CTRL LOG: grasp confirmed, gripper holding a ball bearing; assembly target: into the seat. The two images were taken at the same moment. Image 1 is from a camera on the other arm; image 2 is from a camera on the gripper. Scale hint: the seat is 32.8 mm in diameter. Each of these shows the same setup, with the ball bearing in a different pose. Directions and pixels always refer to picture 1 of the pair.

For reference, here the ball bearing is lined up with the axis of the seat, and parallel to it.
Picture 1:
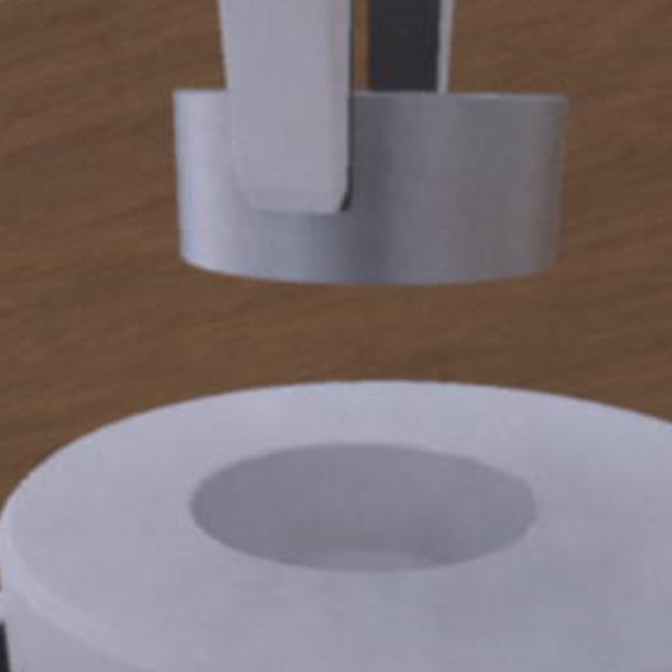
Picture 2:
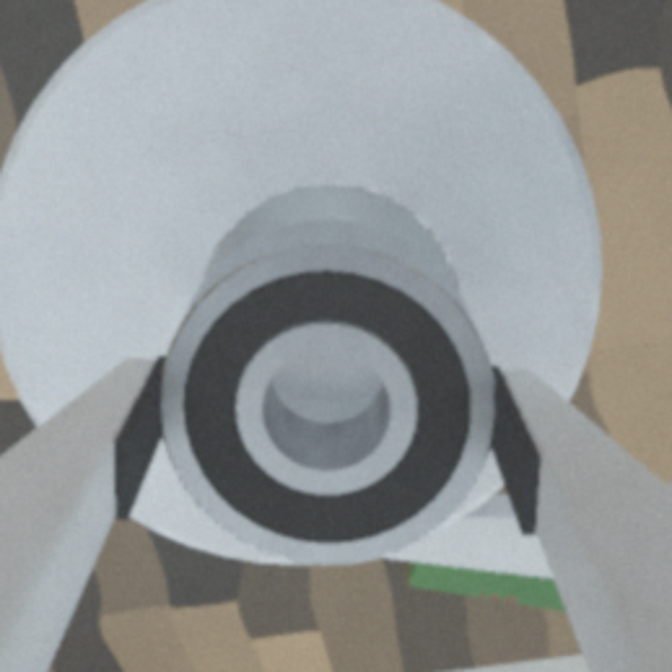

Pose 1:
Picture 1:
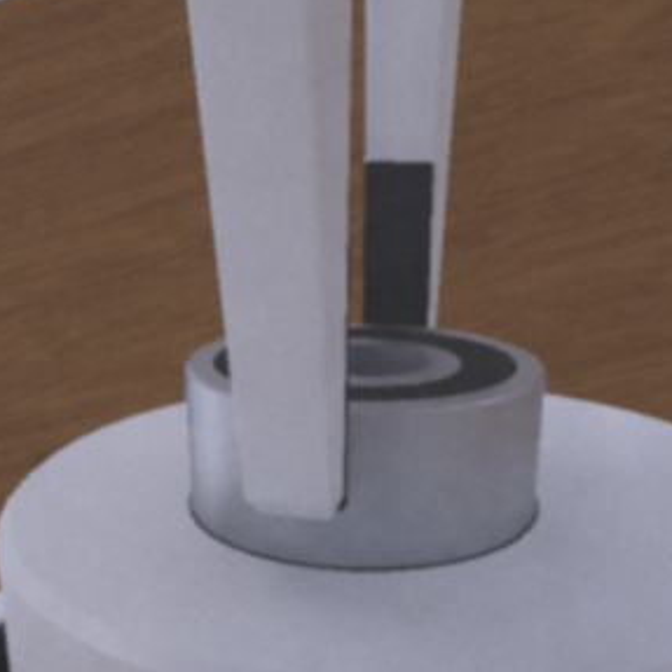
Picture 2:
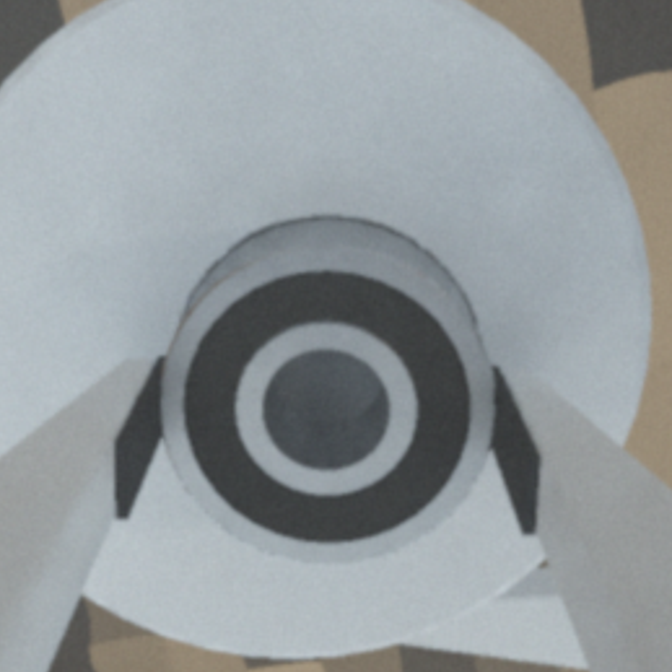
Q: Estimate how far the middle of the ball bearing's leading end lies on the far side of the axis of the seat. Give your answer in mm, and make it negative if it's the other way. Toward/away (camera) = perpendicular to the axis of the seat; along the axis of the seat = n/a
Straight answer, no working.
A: 0.0

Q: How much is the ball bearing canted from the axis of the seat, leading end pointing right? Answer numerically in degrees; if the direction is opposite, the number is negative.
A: 0

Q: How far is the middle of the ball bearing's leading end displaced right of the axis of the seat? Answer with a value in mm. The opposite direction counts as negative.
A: -0.1

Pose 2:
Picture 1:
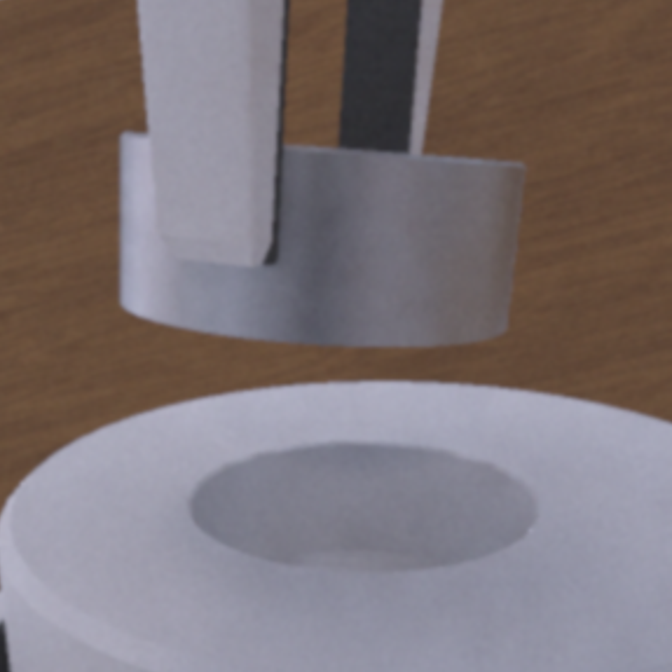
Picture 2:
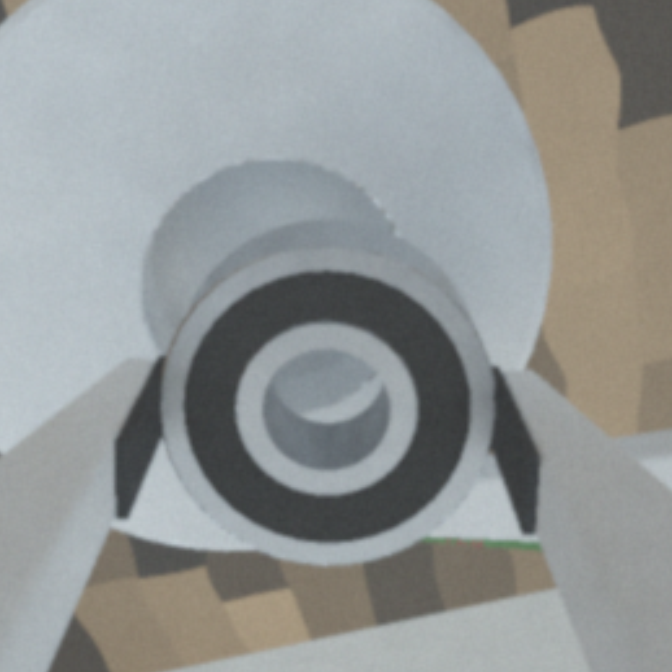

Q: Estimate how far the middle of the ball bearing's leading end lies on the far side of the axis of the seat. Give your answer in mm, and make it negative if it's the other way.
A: -4.3

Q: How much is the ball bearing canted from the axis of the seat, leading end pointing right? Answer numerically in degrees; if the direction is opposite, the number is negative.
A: -3

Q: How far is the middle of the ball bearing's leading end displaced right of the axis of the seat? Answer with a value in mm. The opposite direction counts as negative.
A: -4.5
